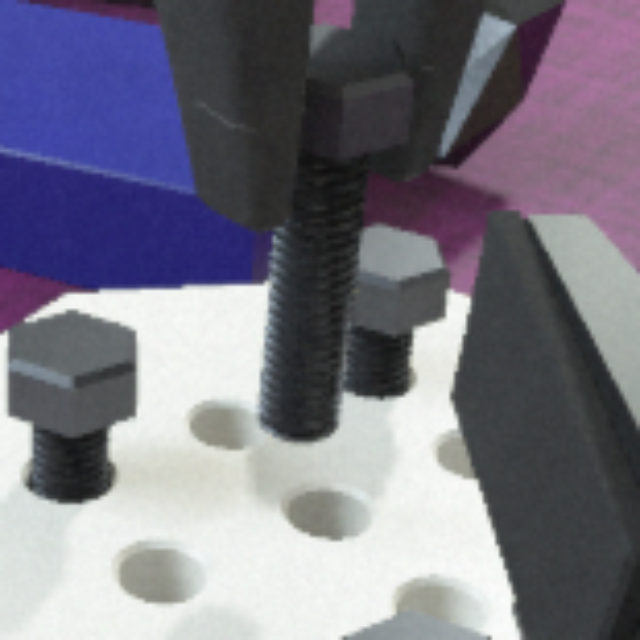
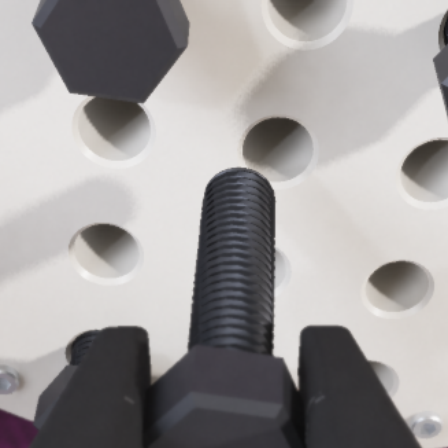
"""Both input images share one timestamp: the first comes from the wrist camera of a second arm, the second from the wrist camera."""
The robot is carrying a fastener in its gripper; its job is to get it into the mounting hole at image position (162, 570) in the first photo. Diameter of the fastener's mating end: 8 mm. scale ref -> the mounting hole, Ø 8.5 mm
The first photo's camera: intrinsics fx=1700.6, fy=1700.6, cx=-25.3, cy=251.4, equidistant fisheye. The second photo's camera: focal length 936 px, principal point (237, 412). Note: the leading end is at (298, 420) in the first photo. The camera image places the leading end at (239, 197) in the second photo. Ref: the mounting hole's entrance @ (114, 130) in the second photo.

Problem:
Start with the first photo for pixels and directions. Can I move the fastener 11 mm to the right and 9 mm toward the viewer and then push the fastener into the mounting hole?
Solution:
Not yet. That move goes the wrong way. Tilt the fastener's back end 3.0 degrees away from the viewer, pivoting on its leading end. Move the fastener 11 mm to the left and 9 mm toward the viewer. Then guide it straight in.
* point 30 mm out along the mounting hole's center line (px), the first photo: (180, 288)
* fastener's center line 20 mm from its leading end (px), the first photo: (317, 234)
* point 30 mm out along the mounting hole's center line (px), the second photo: (84, 287)
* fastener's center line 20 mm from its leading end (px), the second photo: (232, 318)
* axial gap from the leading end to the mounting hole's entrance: 12 mm
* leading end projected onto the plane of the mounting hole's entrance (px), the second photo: (238, 143)
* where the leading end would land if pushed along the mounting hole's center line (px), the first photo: (286, 521)
